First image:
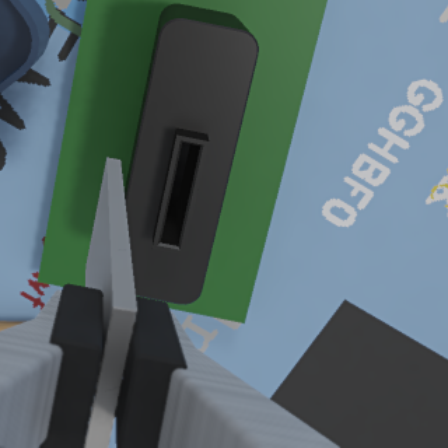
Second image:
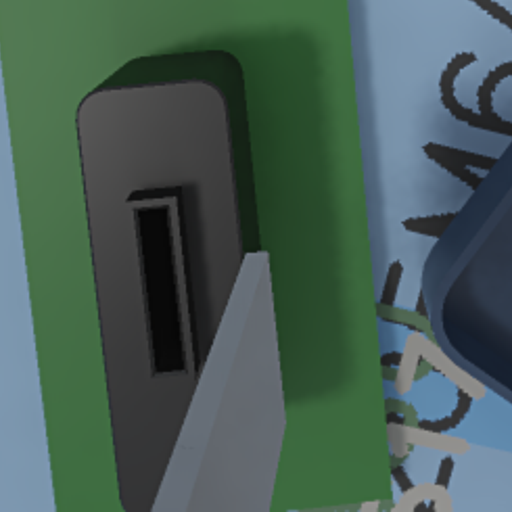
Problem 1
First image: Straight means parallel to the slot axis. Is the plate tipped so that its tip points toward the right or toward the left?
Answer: Its tip points toward the left.
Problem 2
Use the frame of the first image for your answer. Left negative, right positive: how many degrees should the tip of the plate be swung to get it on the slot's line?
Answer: 5°
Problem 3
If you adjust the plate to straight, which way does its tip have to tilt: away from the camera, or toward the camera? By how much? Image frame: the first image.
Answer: Toward the camera, 2 degrees
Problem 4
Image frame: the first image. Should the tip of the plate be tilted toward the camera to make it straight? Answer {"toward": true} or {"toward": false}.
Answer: {"toward": true}
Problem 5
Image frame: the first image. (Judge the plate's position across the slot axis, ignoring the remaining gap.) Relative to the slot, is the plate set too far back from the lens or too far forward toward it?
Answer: Too far forward toward the lens, 4 mm.
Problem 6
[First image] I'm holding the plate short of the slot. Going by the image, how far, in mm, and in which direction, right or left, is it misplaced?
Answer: 21 mm, left
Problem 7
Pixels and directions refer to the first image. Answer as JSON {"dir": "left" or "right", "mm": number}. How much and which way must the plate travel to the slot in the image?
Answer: {"dir": "right", "mm": 21}
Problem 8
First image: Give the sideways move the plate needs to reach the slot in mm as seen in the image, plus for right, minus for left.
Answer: +21 mm
